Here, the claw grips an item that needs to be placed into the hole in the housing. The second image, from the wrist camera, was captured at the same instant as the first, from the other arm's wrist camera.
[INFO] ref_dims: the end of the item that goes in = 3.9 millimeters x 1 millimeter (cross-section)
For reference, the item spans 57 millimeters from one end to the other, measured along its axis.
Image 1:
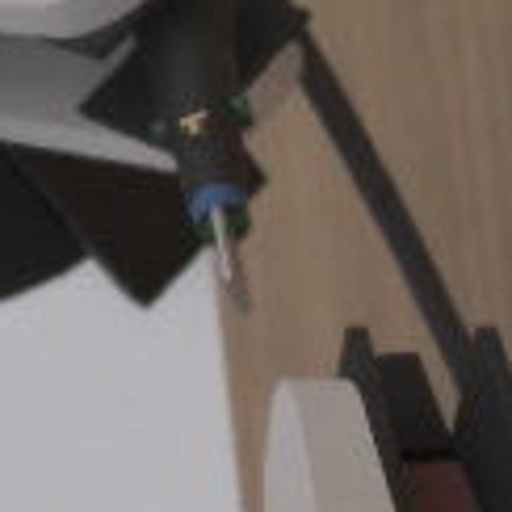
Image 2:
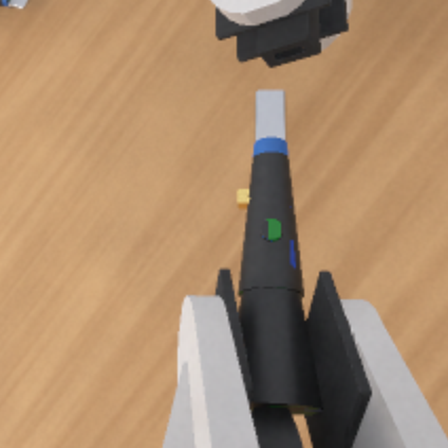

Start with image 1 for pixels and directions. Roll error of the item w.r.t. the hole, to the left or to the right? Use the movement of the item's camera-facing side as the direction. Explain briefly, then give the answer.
Across its tip, its midline runs from x=230, y=298 to x=245, y=293
Matched to the hole, that would run from x=230, y=296 to x=245, y=296
So it's rolled about 24° to the left
Answer: left

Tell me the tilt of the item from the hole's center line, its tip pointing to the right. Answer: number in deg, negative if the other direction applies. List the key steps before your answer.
Tip at x=237, y=296
30 mm back along its center line: x=189, y=52
If it were straight, that would be at x=176, y=63
The difference has a component of 16.0 px to the right
At about 12.18 px/mm, that's 16.0 / 12.18 = 1.3 mm
Its rear end leans asin(1.3 / 30) = 2° that way, so its tip points to the left
Answer: -2

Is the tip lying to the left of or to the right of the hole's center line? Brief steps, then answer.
Tip at x=237, y=296, hole at x=370, y=395
Gap along the axis ≈ 10.0 mm
Pushed straight in, it lands at x=265, y=398
Its miss has a component of 101.7 px to the left
Scale that way ≈ 16.06 px/mm
Offset = 101.7 / 16.06 = 6.3 mm
Answer: left

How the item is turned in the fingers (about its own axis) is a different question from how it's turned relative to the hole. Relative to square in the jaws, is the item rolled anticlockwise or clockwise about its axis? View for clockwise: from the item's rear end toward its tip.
anticlockwise

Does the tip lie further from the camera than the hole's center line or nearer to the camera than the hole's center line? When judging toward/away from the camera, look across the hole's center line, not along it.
nearer

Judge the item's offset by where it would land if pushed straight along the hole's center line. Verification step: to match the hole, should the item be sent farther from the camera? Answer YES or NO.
YES
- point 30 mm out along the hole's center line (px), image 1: x=279, y=129
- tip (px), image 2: x=270, y=92
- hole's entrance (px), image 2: x=288, y=53
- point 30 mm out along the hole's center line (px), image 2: x=296, y=252
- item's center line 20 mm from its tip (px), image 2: x=270, y=237
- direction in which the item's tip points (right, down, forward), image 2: [0.07, -0.94, 0.34]
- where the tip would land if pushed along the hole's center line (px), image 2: x=268, y=28

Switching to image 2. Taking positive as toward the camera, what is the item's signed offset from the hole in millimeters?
+6.2 mm

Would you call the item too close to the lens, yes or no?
Yes

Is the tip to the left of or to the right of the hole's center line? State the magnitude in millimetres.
2.6 mm left

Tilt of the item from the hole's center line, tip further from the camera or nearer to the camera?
nearer
